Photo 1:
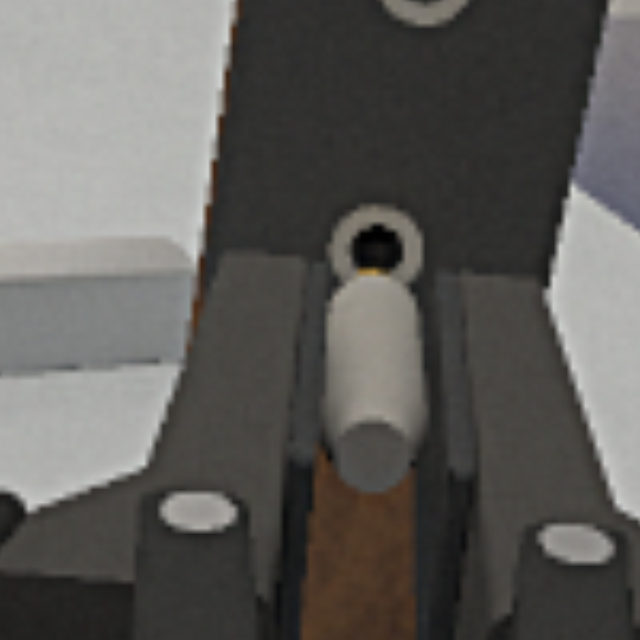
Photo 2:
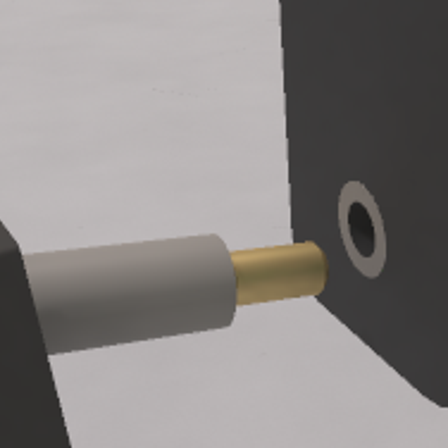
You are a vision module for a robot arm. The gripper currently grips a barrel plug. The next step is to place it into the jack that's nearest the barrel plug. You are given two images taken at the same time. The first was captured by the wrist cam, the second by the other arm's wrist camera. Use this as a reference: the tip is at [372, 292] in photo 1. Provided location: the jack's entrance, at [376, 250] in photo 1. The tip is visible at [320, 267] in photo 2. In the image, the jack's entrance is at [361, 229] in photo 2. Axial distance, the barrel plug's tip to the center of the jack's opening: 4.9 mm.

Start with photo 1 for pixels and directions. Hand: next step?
Tilt the barrel plug's back end 6° farther from the camera, pivoting on its tip. Move the barrel plug 3.1 mm closer to the camera. Then slide it straight in.
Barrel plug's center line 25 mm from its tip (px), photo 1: [372, 357]
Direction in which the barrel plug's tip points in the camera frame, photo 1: [-0.01, -0.22, 0.97]
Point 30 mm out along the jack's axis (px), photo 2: [69, 298]
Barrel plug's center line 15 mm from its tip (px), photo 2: [179, 286]
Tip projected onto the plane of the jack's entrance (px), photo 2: [362, 256]
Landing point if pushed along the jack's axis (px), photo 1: [373, 277]
